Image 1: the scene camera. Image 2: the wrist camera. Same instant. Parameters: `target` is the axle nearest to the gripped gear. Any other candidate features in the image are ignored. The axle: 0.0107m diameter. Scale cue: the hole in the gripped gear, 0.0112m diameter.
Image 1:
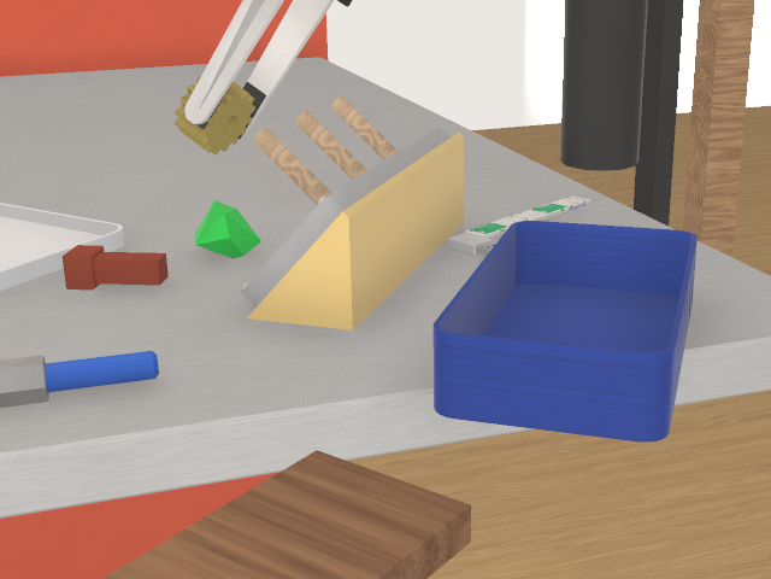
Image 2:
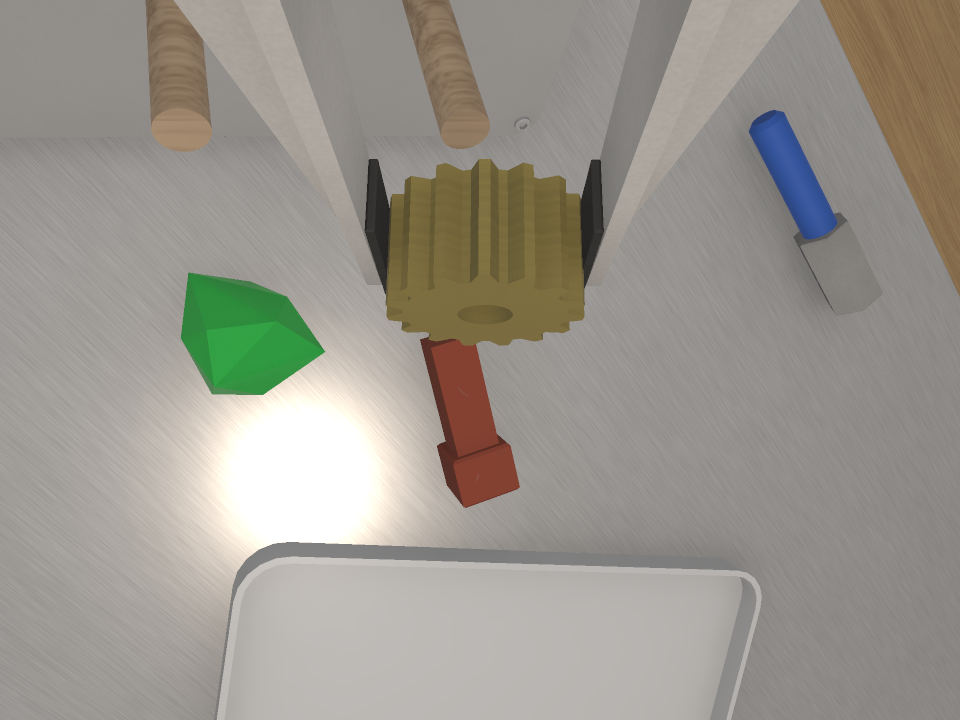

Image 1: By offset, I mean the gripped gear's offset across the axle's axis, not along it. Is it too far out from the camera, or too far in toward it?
Too far out from the camera, 1.3 mm.
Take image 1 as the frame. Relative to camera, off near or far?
Far
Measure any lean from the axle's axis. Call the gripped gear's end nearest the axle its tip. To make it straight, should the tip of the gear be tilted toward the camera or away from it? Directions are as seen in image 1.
The tip should be tilted 16° away from the camera.
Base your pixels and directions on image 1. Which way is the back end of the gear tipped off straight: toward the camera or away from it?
The back end is tipped away from the camera.
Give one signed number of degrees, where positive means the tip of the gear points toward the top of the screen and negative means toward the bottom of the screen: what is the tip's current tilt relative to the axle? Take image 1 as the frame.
8
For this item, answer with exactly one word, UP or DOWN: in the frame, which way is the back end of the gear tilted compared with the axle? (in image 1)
DOWN
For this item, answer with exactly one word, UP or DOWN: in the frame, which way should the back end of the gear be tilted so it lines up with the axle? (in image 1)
UP
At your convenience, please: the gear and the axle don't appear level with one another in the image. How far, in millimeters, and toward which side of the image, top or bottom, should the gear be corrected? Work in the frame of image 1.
Toward the top, 7.6 mm
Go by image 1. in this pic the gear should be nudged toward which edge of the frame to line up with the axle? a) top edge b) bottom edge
a
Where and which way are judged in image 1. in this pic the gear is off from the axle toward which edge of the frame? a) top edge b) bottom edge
b
